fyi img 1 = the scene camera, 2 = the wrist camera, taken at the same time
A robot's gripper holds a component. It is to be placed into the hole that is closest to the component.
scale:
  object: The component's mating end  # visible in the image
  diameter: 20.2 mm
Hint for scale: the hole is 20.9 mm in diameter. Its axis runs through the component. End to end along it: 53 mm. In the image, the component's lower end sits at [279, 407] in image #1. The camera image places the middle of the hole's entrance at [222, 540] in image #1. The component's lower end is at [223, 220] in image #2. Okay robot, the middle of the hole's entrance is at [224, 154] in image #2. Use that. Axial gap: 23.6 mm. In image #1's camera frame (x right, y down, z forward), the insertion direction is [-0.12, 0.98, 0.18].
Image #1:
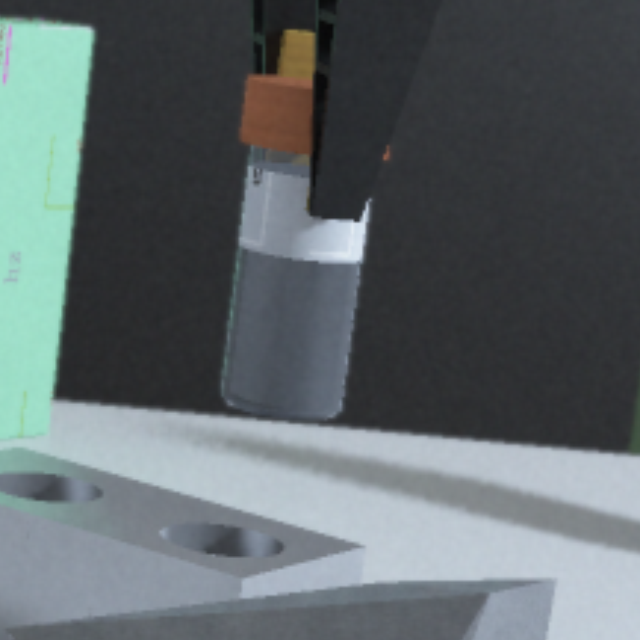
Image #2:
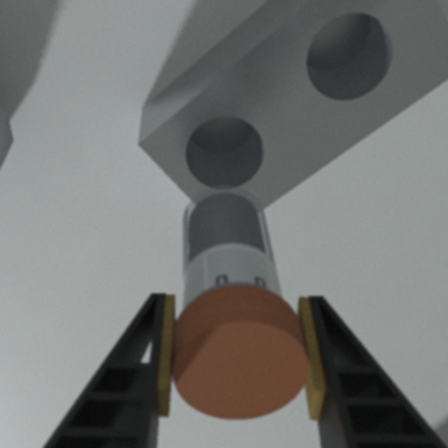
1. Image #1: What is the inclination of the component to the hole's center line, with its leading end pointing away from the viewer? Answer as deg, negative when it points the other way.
0.0
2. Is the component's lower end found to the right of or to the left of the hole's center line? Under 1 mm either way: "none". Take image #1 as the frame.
right
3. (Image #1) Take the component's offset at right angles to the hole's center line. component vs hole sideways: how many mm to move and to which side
6.6 mm, left
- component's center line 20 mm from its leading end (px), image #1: [295, 288]
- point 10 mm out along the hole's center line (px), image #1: [230, 482]
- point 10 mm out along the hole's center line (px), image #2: [227, 171]
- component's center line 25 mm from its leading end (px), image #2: [230, 280]
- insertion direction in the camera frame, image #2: [-0.02, -0.61, 0.79]
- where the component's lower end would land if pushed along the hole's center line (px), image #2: [218, 176]
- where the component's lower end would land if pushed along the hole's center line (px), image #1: [262, 544]
